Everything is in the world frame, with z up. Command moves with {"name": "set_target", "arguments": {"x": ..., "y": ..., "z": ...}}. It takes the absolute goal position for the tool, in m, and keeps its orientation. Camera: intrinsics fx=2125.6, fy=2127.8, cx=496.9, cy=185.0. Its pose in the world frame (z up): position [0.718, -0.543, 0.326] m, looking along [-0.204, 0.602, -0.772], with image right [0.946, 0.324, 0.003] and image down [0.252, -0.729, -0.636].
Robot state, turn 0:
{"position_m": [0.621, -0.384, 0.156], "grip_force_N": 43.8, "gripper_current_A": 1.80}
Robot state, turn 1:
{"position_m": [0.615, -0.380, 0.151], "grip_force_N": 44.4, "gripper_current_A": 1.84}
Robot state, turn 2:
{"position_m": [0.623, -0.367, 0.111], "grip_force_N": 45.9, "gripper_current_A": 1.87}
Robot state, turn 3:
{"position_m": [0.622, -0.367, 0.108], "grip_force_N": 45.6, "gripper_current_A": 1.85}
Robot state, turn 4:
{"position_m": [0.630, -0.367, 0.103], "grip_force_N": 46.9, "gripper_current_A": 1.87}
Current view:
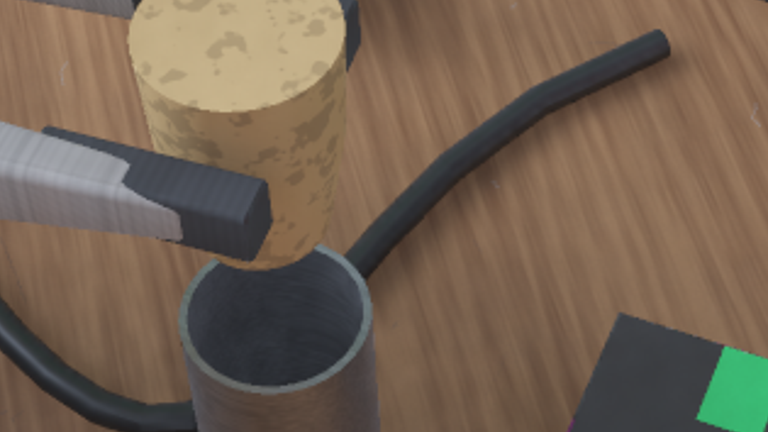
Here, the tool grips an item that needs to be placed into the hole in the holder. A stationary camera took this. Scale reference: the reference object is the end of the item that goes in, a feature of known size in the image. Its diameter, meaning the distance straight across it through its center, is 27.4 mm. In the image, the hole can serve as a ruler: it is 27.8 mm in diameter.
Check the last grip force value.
46.9 N

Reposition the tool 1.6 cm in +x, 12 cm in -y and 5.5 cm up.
{"name": "set_target", "arguments": {"x": 0.646, "y": -0.487, "z": 0.158}}

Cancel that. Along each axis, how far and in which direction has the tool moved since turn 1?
[0.015, 0.013, -0.048]
